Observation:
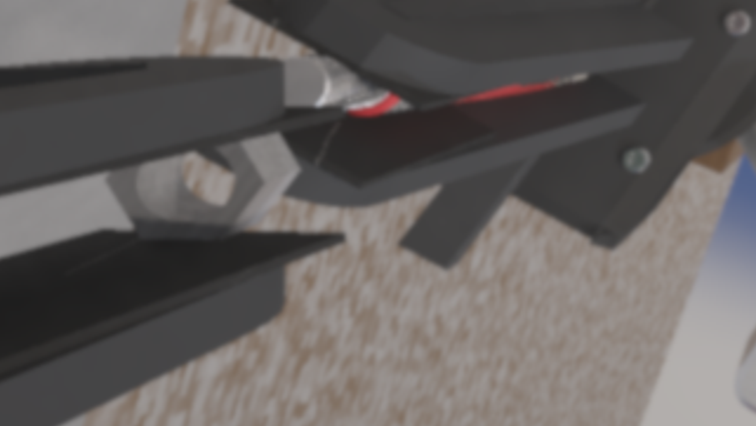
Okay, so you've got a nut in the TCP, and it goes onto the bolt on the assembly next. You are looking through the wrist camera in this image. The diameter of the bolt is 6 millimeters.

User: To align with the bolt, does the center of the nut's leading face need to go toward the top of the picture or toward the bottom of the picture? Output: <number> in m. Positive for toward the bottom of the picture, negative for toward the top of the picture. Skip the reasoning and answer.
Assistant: -0.0066
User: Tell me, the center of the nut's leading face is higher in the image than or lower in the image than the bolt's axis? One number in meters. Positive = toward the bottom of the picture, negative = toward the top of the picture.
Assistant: +0.0066
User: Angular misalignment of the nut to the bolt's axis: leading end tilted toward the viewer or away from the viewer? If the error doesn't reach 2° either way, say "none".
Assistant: toward
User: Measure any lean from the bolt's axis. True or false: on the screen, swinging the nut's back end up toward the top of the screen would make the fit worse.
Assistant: False
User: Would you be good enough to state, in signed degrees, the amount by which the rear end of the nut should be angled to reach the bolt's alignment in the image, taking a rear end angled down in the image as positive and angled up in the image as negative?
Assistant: -6.0°
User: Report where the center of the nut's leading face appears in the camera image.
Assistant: [228, 166]
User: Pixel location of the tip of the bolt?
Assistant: [293, 86]
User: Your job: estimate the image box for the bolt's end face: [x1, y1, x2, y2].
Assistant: [256, 56, 328, 115]
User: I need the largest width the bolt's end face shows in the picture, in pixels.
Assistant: 72 px
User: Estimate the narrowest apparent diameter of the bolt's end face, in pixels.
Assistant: 58 px
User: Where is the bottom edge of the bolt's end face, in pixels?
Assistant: [295, 115]
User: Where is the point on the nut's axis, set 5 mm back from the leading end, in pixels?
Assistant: [186, 181]
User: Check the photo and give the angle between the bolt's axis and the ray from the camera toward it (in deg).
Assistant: 22.9°
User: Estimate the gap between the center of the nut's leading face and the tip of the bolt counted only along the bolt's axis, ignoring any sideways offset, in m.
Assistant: 0.0112 m
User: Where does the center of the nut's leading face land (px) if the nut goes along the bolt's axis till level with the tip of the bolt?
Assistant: [294, 153]
